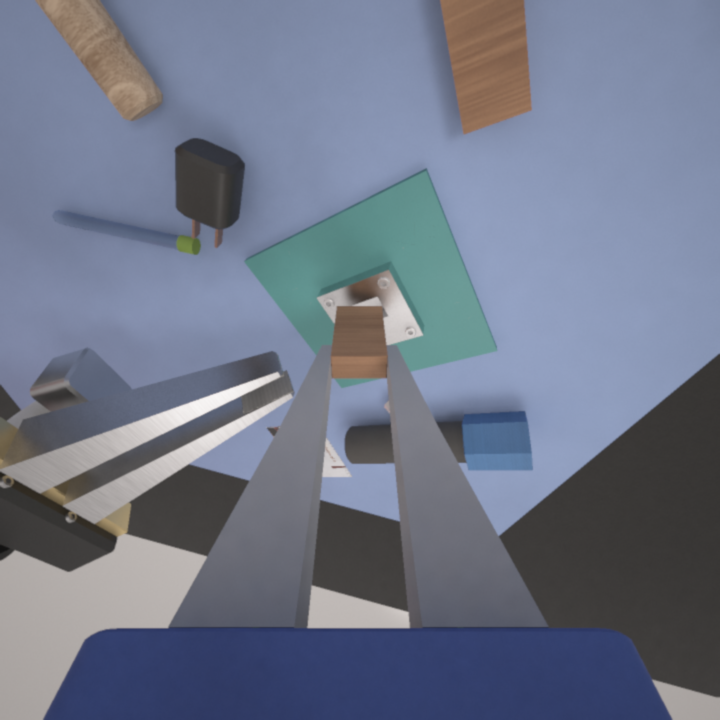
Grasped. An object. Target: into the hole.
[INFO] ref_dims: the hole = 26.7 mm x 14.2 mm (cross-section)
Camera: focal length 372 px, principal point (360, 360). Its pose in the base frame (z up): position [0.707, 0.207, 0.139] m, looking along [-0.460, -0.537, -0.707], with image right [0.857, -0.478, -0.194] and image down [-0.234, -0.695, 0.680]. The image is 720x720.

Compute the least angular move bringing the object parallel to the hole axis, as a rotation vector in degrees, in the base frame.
[4, -15, 0]
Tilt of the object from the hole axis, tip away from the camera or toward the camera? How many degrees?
13.1° away
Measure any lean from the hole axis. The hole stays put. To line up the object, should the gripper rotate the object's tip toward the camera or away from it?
Rotate the tip 13.1° toward the camera.
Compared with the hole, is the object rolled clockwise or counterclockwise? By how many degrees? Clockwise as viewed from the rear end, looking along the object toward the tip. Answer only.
28.1° clockwise
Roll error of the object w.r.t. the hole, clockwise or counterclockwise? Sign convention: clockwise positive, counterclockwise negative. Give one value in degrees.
28.1
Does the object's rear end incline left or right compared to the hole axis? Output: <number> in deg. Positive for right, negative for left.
8.0
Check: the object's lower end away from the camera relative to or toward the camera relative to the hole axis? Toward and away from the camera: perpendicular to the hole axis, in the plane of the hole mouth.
Toward
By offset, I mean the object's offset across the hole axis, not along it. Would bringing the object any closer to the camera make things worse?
Yes
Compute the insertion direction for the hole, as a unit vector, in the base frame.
[0.00, 0.00, -1.00]
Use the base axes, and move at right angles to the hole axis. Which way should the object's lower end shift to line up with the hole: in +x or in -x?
-x
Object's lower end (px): (359, 315)
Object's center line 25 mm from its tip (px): (359, 338)
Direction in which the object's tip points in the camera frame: [0.00, -0.55, 0.84]
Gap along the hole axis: 7.9 mm
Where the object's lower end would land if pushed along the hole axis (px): (362, 307)
